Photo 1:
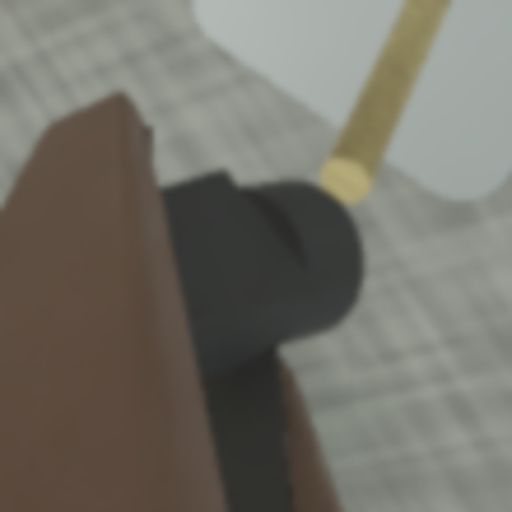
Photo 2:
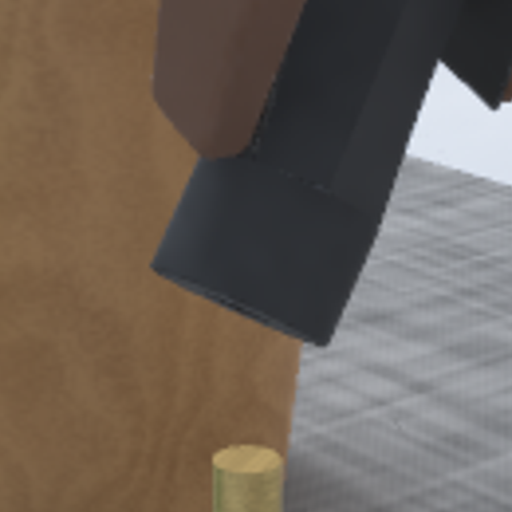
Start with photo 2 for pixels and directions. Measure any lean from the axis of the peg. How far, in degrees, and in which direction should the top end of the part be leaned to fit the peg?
24° to the left
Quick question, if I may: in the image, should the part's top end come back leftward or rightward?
It should come back 24° leftward.
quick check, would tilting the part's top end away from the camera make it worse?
yes
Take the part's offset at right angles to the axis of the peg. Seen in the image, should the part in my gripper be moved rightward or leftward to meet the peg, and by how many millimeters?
Rightward, 0.9 mm
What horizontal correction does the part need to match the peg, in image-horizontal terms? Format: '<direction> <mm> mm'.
right 0.9 mm
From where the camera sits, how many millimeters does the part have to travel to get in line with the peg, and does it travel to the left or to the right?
0.9 mm, to the right
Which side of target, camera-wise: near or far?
Far.
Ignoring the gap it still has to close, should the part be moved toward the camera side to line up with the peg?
Yes
